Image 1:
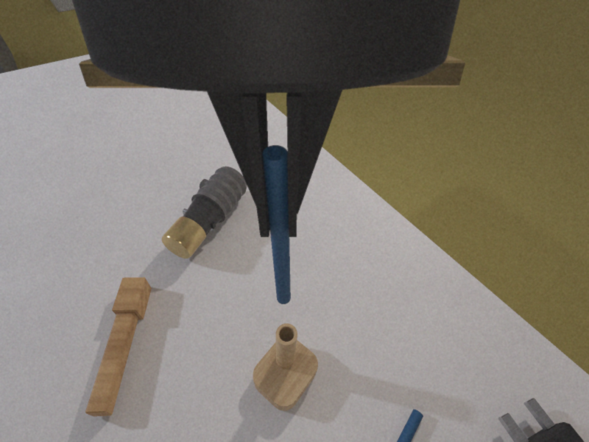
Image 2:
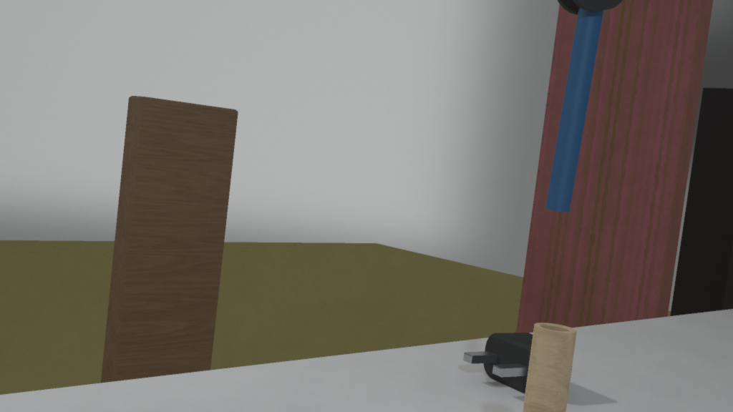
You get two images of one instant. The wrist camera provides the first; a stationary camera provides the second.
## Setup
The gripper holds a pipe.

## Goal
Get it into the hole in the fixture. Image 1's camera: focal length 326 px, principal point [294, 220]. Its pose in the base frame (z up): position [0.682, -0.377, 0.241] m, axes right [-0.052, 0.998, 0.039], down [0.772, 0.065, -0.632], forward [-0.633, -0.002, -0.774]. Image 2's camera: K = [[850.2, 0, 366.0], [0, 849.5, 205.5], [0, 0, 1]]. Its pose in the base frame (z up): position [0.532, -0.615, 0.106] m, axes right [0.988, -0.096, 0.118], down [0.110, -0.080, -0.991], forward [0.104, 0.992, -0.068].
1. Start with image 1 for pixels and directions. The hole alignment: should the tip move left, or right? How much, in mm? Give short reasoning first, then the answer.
Tip at [283, 297], hole at [286, 333]
Gap along the axis ≈ 34.2 mm
Pushed straight in, it lands at [282, 325]
Its miss has a component of 4.1 px left
Scale that way ≈ 1.78 px/mm
Offset = 4.1 / 1.78 = 2.3 mm
So: Right, 2.3 mm
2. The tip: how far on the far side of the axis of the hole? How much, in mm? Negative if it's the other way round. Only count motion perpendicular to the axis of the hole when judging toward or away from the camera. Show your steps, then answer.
Image 1: tip at [283, 297], hole at [286, 333]
Image 2: tip at [557, 210], hole at [555, 327]
Let g be the gap along the axis, d the offset away from image 1's camera, and s the offset to the right in image 1
s ≈ -2.3 mm
In image 1 it looks 16.5 mm out along the axis: 0.34 g + 0.94 d + 0.02 s = 16.5
In image 2 it looks 32.9 mm out along the axis: 0.98 g - 0.06 d + 0.17 s = 32.9
Solving: g = 34.3 mm, d = 5.2 mm
So: 5.2
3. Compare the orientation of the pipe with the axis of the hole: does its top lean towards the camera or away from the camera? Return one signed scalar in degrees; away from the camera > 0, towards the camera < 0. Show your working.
If it were straight, the pipe would be seen about 26° from end-on
It's seen about 25° from end-on
Its top leans 26 - 25 = 1° towards the camera, so its tip points away from the camera
So: -1
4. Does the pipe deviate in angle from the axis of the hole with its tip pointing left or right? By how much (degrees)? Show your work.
Tip at [283, 297]
50 mm back along its center line: [280, 238]
If it were straight, that would be at [285, 236]
The difference has a component of 5.3 px left
At about 2.74 px/mm, that's 5.3 / 2.74 = 1.9 mm
Its top leans asin(1.9 / 50) = 2° that way, so its tip points right
So: Right, 2°
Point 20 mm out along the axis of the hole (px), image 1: [287, 319]
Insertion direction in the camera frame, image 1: [-0.04, 0.63, 0.77]
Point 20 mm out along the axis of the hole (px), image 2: [564, 259]
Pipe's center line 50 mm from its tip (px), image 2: [587, 33]
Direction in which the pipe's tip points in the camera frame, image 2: [-0.14, 0.98, 0.10]
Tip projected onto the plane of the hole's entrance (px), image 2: [541, 327]
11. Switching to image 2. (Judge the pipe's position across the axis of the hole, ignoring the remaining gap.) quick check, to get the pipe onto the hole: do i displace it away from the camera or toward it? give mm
away from the camera, 3.9 mm
